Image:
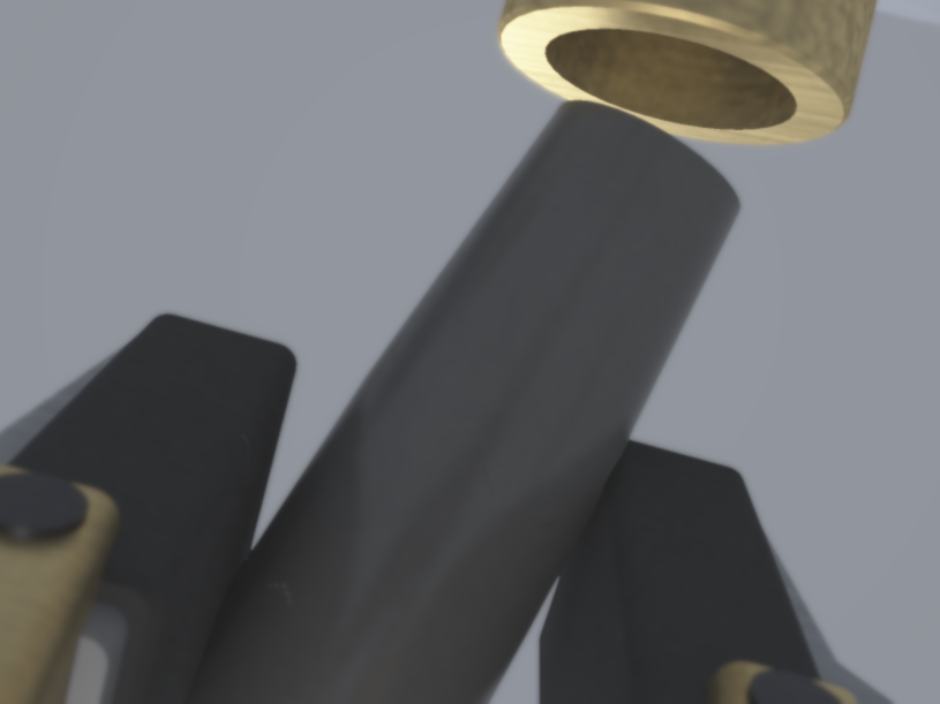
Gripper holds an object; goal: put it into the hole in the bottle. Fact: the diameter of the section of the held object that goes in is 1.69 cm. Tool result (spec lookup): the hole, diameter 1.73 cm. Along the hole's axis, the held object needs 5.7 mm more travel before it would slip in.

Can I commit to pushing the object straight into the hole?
No. Tilt the object's back end 16 degrees to the right and 4 degrees away from the viewer, pivoting on its tip. Then push it straight in.
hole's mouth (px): (668, 83)
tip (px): (647, 161)
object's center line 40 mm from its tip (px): (325, 700)
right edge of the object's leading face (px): (739, 212)
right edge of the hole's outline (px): (794, 113)
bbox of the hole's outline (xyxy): [545, 28, 796, 129]
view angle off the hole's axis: 71 degrees
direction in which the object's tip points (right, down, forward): [0.51, -0.84, 0.17]
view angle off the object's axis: 72 degrees
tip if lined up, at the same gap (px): (647, 162)
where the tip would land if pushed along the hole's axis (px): (668, 82)
